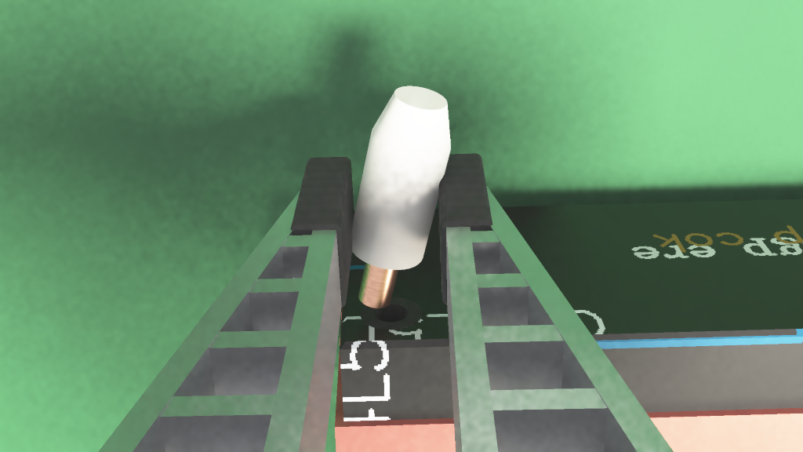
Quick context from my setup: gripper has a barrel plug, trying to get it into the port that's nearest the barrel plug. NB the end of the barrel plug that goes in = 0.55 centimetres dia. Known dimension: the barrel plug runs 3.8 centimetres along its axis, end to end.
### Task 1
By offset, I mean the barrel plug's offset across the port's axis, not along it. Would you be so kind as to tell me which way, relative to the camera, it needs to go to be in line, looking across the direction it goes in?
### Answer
Away from the camera

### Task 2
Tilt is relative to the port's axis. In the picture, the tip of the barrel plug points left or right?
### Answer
left

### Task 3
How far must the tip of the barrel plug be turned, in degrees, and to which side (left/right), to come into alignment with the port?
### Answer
12 degrees, right

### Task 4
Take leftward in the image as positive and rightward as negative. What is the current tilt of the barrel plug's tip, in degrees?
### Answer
12°

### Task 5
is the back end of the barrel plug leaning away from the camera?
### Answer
no

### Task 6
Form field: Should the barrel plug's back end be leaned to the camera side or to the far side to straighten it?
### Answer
The back end should be leaned 5° to the far side.

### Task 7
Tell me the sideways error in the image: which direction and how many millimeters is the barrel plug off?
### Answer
Left, 3.0 mm

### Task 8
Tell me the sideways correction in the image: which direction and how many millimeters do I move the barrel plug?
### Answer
Right, 3.0 mm
